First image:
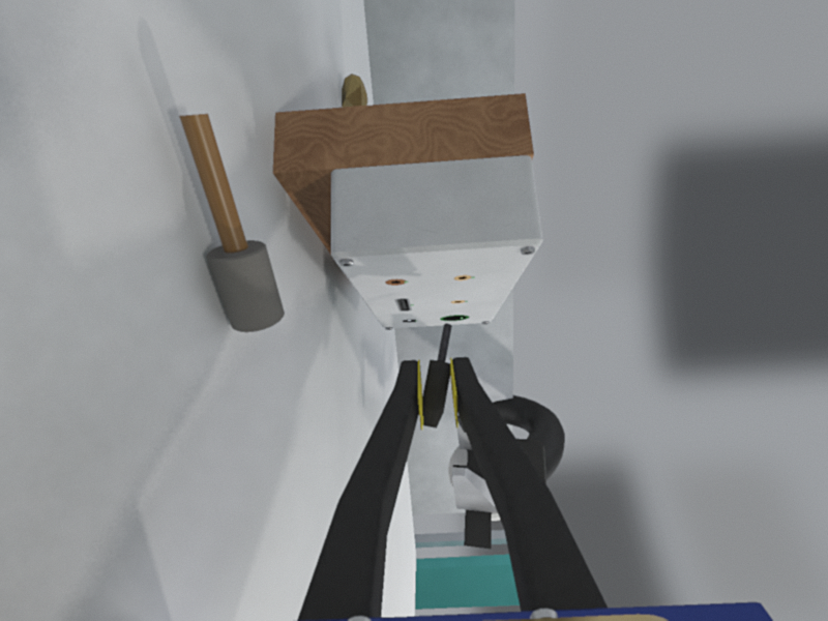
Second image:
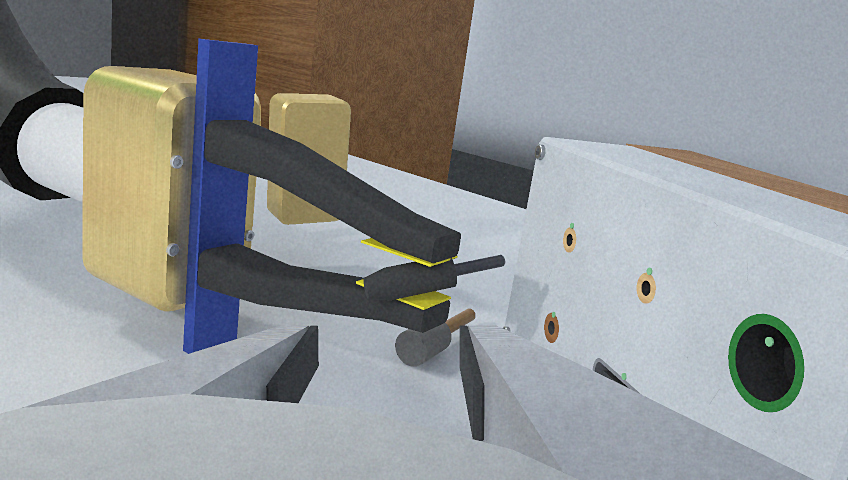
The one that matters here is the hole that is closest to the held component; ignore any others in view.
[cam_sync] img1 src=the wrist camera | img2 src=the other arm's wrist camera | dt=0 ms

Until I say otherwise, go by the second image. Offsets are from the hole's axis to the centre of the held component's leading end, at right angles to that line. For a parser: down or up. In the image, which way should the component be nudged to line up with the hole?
up
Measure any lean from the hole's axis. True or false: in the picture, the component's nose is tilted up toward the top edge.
True
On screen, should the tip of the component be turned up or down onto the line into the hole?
down
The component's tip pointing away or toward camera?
toward
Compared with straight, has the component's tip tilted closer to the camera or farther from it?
Closer to the camera.
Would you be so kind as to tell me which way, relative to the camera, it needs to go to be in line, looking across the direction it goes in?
Toward the camera
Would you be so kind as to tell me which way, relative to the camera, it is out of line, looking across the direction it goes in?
Away from the camera
